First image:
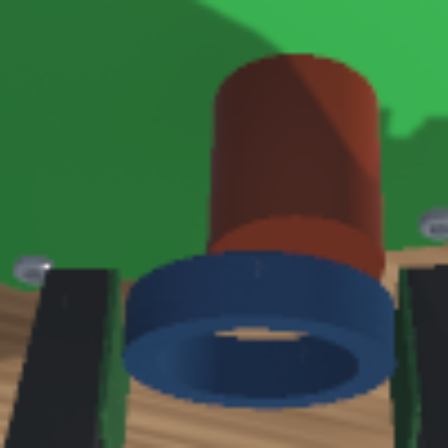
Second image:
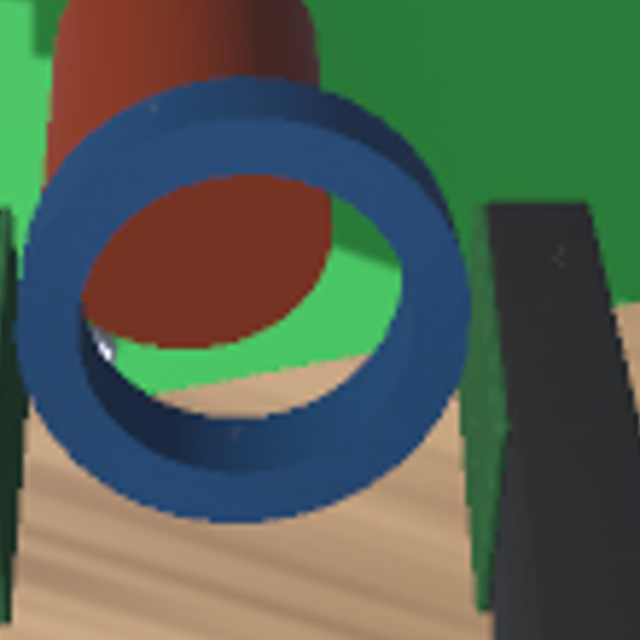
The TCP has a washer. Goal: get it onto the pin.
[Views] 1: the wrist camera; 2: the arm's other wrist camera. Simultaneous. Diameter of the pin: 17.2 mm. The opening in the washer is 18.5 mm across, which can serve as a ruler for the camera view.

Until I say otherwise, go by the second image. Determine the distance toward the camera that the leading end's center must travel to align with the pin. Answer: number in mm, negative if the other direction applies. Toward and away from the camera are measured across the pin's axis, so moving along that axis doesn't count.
0.0
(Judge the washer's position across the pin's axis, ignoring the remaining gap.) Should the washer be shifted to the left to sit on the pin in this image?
Yes
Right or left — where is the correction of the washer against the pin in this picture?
Left
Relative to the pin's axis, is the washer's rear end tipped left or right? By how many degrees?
Right, 1 degree
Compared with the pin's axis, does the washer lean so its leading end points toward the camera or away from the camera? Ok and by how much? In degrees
Away, 10 degrees
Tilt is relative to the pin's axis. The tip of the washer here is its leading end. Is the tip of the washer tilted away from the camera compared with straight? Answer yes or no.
yes
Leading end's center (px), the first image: (261, 303)
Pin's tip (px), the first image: (295, 268)
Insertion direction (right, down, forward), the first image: [-0.04, -0.78, 0.62]
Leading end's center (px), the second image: (242, 276)
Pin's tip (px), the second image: (186, 235)
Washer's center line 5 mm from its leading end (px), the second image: (245, 317)
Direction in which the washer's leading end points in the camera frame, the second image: [-0.12, -0.35, 0.93]
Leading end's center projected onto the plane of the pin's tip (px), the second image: (241, 234)
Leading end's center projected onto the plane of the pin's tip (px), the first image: (262, 268)
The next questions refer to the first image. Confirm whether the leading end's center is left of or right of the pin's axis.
Left
